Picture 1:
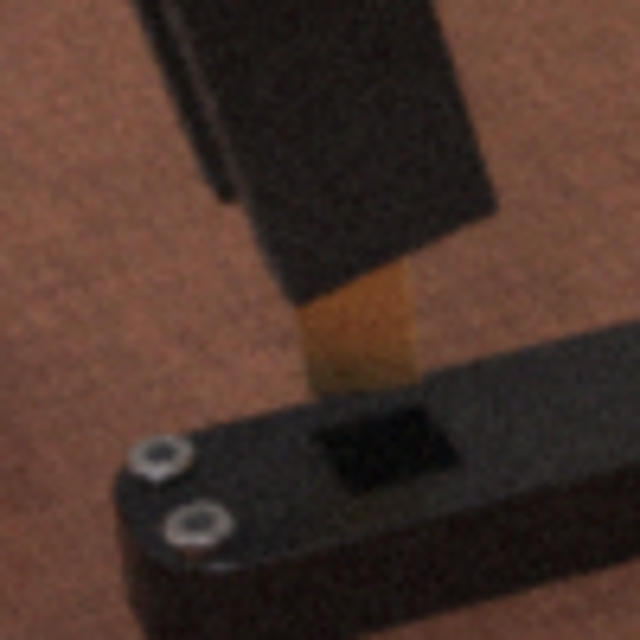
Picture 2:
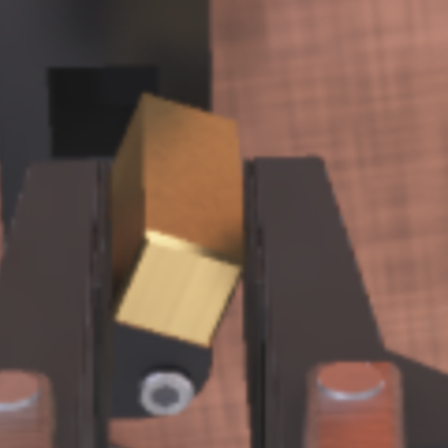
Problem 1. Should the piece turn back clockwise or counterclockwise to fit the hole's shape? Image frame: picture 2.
counterclockwise
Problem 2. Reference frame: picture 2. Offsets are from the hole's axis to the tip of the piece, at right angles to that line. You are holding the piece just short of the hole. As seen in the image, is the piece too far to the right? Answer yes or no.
Yes
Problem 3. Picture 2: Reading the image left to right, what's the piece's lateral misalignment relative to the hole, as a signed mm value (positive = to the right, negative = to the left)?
+7.2 mm
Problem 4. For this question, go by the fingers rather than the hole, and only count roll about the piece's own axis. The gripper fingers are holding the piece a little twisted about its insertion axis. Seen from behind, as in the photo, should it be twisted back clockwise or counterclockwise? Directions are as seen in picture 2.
Counterclockwise
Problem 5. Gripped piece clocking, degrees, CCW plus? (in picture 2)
-21°
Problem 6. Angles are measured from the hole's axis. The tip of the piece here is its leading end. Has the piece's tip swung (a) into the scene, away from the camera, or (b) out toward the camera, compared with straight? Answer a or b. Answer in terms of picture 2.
a
